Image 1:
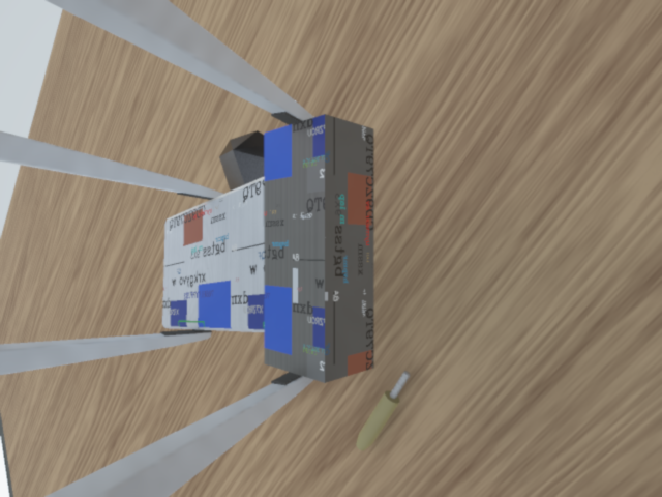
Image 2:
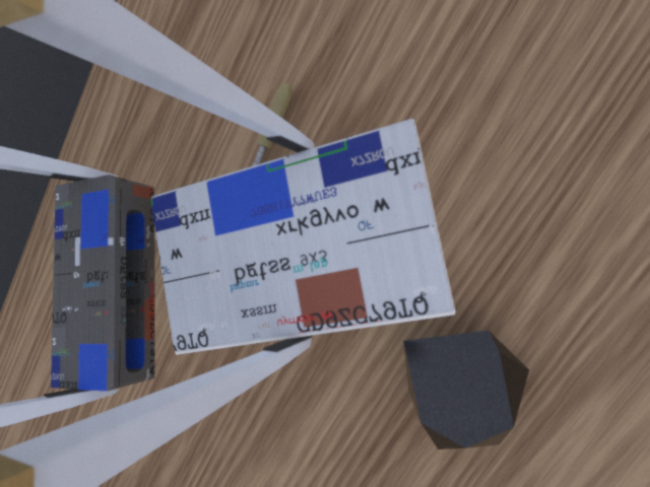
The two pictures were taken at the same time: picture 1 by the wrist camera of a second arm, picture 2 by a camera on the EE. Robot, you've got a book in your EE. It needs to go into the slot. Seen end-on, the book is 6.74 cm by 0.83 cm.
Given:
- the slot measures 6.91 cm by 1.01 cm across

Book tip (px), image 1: (272, 253)
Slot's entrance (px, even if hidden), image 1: (287, 238)
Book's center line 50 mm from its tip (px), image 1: (217, 263)
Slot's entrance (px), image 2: (135, 289)
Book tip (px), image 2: (168, 273)
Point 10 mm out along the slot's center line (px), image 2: (153, 288)
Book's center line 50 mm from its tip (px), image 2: (273, 250)
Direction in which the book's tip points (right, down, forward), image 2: [-0.92, 0.20, 0.32]
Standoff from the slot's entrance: 15 mm
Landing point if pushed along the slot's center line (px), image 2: (142, 275)
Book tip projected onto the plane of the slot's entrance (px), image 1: (294, 253)
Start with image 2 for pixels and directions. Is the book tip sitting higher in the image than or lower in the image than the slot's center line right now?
Higher
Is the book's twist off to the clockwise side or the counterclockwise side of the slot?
counterclockwise
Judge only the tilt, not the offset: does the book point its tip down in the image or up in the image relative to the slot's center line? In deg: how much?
Down, 7 degrees
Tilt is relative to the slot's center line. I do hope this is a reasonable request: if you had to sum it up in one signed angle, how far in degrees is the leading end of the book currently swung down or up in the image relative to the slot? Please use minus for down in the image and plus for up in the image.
-7°
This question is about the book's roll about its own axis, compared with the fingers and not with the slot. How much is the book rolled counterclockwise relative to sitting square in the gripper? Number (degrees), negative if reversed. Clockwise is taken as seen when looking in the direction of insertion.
-1
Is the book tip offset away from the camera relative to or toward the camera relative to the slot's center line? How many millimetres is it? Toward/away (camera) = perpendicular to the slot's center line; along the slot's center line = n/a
Away, 4 mm
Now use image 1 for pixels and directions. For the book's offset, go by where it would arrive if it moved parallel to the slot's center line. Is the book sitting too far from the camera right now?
Yes
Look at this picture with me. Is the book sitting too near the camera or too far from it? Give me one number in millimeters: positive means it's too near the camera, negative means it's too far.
-4 mm
